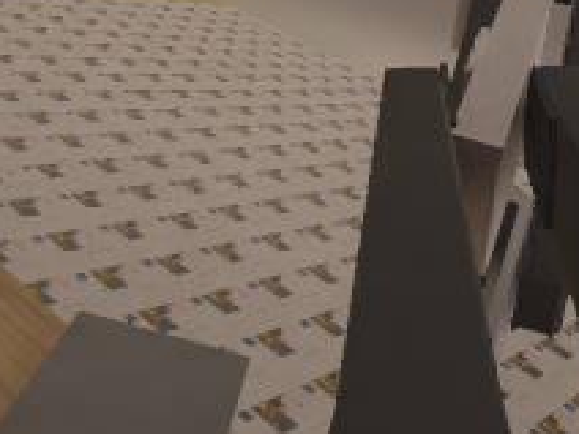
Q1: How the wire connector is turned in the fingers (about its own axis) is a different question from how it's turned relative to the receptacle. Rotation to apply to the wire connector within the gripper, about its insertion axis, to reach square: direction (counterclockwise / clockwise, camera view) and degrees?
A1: counterclockwise, 21°
